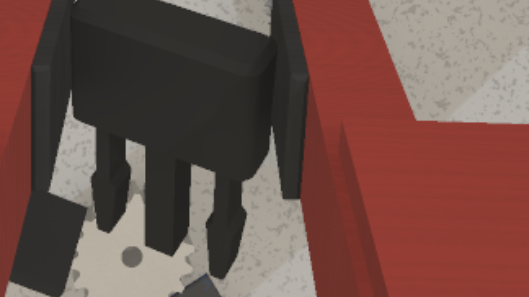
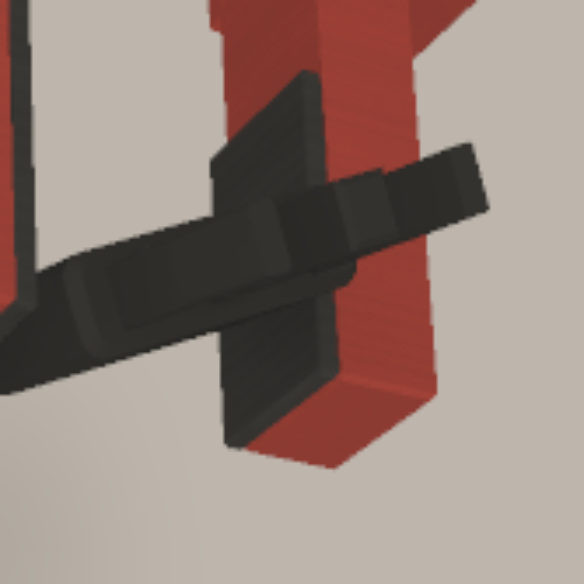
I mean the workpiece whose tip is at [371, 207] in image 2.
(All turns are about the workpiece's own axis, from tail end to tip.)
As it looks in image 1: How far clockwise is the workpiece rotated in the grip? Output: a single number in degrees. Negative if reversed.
26
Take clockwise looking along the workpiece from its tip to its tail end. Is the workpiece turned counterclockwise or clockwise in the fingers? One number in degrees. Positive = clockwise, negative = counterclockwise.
-26
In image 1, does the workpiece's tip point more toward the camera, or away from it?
away
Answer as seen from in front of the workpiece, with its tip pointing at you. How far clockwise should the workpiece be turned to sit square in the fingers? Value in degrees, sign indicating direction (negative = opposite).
26
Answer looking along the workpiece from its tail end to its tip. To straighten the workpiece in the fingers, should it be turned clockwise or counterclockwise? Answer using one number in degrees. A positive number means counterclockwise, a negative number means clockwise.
26
